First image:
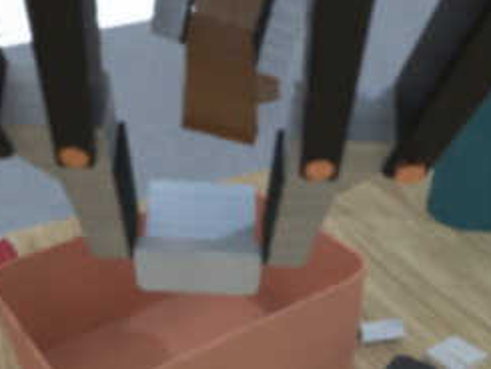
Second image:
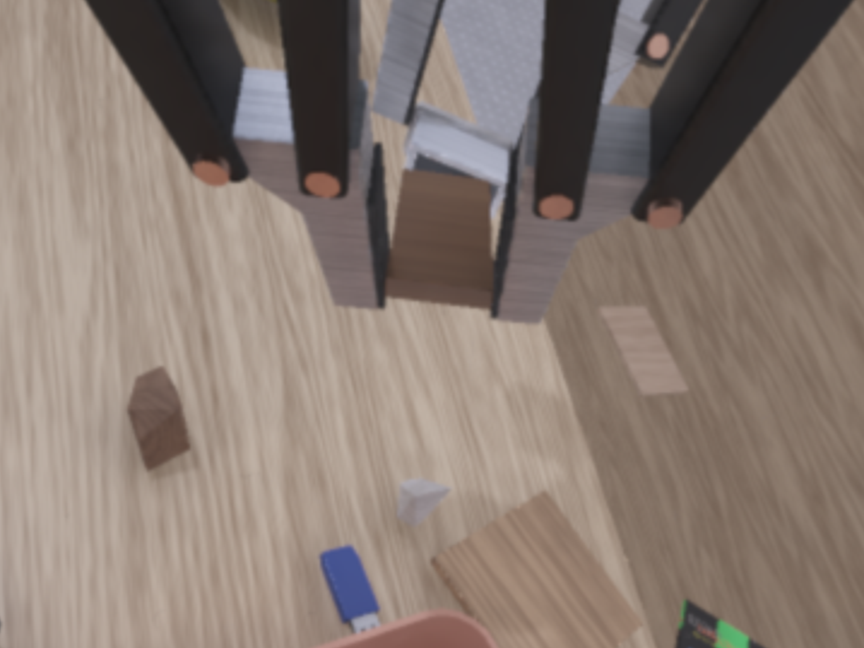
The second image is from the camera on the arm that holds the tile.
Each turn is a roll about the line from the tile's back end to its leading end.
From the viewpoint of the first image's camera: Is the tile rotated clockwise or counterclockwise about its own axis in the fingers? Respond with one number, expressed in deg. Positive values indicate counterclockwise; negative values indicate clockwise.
3
